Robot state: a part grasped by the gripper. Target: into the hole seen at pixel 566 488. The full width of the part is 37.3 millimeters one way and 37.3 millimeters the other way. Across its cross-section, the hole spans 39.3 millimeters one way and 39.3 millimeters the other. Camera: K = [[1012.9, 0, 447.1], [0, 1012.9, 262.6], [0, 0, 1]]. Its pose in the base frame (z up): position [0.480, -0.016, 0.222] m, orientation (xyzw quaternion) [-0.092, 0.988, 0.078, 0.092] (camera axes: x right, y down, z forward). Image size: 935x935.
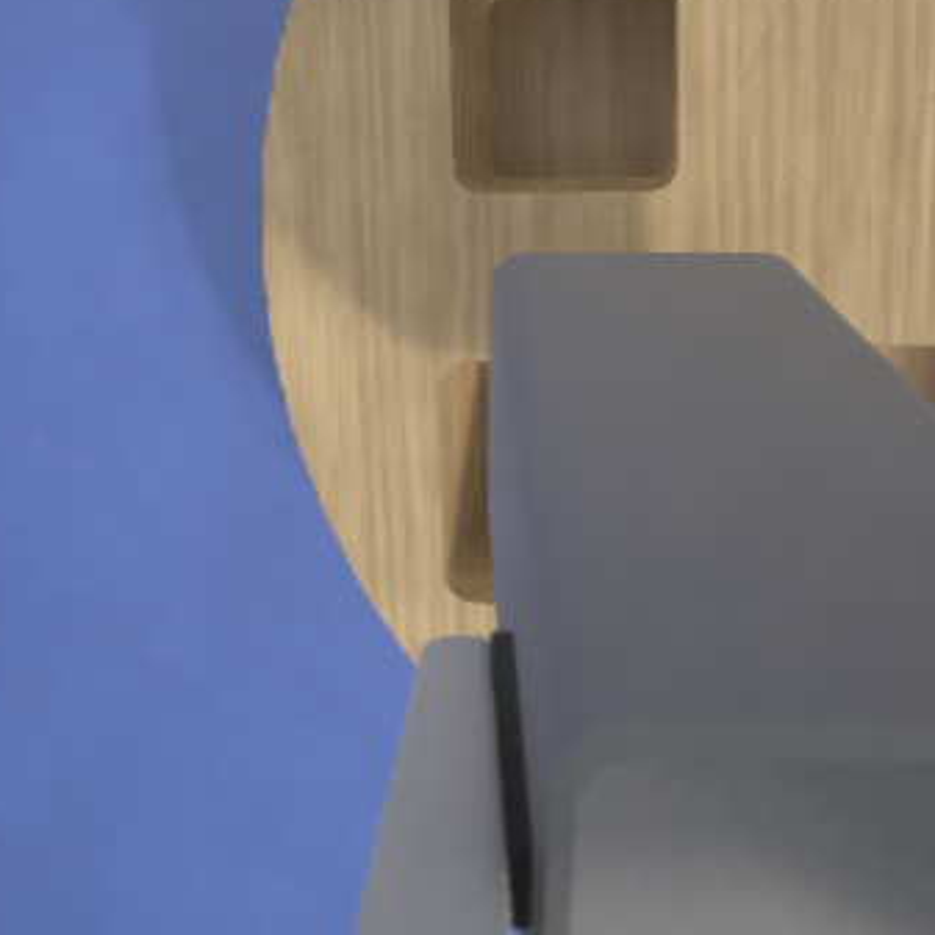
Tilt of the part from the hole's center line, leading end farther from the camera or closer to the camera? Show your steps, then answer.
Leading end at (634, 389)
50 mm back along its center line: (742, 657)
If it were straight, that would be at (624, 550)
The difference has a component of 89.5 px farther from the camera
At about 11.66 px/mm, that's 89.5 / 11.66 = 7.7 mm
Its rear end leans asin(7.7 / 50) = 9° that way, so its leading end points closer to the camera
Answer: closer
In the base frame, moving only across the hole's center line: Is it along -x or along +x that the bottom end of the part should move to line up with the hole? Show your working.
Move right ≈ -7.0 mm, along [-1.00, -0.03, 0.00]
Move farther from the camera ≈ 22.8 mm, along [-0.03, 1.00, 0.00]
x: -7.0 × -1.0 + 22.8 × -0.03 = 6.3 mm
Answer: +x
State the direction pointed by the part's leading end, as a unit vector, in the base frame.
[0.22, -0.15, -0.96]
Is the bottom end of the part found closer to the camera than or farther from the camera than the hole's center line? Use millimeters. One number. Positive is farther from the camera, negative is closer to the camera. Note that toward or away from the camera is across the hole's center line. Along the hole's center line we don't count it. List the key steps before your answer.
Leading end at (634, 389), hole at (566, 488)
Gap along the axis ≈ 20.8 mm
Pushed straight in, it lands at (636, 352)
Its miss has a component of 146.2 px closer to the camera
Scale that way ≈ 6.42 px/mm
Offset = 146.2 / 6.42 = 22.8 mm
Answer: -22.8
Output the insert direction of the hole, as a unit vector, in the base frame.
[0.00, 0.00, -1.00]
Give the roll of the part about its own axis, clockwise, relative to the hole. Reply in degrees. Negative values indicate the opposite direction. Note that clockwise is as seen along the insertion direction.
2
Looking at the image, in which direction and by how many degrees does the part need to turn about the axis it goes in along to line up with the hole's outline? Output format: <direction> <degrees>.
counterclockwise 2
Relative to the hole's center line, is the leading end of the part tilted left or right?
left
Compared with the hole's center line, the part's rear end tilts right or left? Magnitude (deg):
right, 12°
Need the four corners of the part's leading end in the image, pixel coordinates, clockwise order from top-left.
(500, 259), (785, 259), (758, 508), (495, 508)
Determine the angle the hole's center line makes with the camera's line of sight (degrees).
21°
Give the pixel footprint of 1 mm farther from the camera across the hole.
6.2
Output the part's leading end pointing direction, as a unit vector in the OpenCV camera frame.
[0.00, -0.32, 0.95]
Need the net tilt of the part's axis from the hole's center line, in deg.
15°
